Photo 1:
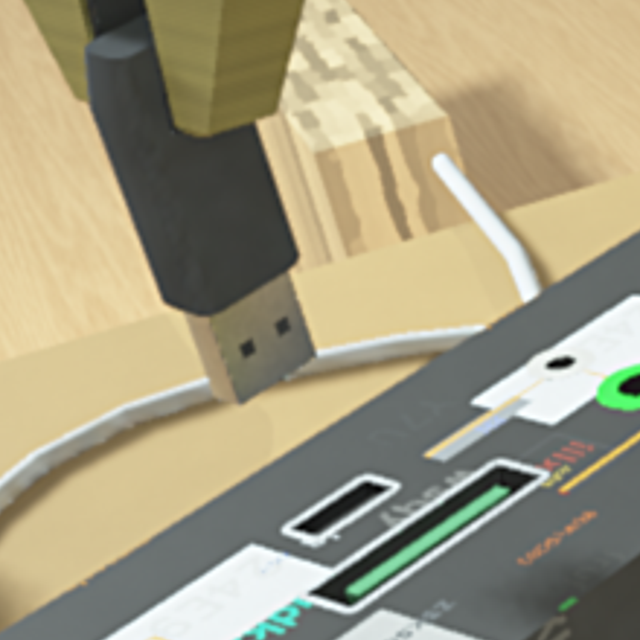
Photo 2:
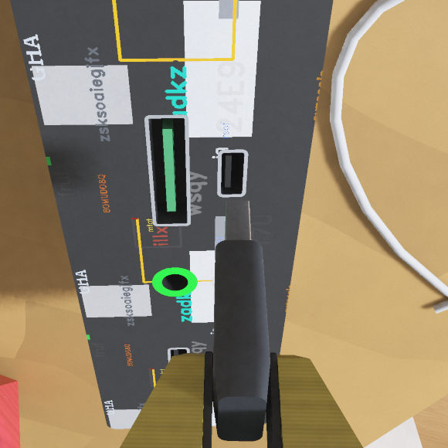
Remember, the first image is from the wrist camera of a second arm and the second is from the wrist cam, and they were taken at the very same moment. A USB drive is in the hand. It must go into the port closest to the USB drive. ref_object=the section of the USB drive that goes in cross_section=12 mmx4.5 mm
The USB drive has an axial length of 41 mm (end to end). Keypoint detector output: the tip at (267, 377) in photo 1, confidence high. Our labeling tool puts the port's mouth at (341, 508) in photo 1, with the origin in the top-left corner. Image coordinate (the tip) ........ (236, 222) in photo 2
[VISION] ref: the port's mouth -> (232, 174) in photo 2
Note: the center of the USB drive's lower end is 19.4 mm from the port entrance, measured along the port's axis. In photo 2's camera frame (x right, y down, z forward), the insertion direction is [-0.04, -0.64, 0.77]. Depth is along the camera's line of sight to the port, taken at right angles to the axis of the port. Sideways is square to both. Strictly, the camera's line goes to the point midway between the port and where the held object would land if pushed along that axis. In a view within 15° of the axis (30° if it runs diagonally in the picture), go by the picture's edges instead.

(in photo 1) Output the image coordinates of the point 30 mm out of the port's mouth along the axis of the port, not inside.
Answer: (261, 276)
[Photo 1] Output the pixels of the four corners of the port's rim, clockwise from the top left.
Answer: (287, 529), (365, 478), (394, 487), (317, 538)
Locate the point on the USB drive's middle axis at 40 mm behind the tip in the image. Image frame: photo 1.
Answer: (147, 39)
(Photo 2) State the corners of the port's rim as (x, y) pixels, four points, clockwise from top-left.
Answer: (221, 152), (244, 152), (242, 194), (220, 194)
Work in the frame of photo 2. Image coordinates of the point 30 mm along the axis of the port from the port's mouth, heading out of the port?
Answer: (241, 276)
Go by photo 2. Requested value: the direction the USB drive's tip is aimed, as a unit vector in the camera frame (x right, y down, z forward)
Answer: [0.01, -0.62, 0.79]
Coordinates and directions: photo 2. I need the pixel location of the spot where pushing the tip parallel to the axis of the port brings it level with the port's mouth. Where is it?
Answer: (230, 160)
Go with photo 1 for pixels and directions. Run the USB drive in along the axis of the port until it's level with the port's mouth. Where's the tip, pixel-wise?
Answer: (319, 525)
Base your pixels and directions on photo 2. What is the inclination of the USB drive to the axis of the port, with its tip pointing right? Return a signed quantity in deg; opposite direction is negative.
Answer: 2.7
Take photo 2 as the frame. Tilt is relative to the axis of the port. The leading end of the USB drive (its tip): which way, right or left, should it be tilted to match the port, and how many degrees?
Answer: Left, 2.7°
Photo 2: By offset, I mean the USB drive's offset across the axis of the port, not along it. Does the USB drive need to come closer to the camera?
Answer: No.
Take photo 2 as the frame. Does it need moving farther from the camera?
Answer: Yes.
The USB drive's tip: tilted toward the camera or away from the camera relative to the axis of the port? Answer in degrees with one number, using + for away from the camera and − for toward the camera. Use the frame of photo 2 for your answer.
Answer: 2.1
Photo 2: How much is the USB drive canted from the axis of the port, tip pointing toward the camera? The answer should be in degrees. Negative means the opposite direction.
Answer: -2.1
